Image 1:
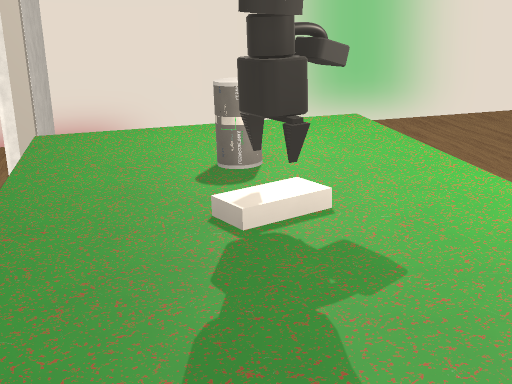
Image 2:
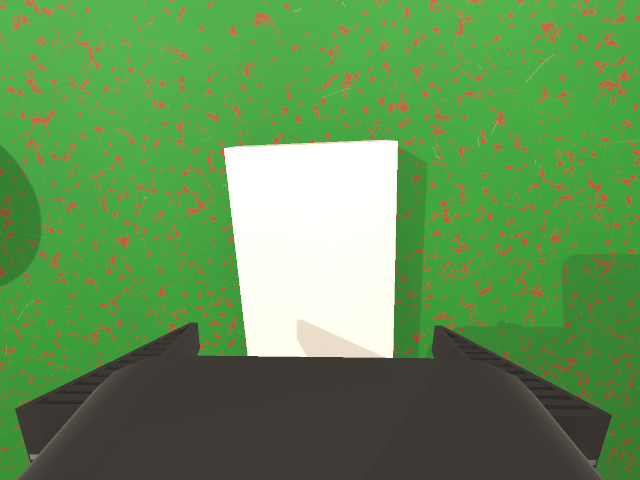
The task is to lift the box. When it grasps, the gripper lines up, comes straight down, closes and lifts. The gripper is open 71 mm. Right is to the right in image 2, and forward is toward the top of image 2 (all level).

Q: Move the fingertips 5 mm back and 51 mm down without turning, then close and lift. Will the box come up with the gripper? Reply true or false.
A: true

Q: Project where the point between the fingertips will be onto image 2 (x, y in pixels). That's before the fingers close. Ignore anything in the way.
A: (317, 283)

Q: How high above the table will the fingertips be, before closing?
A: 12 mm
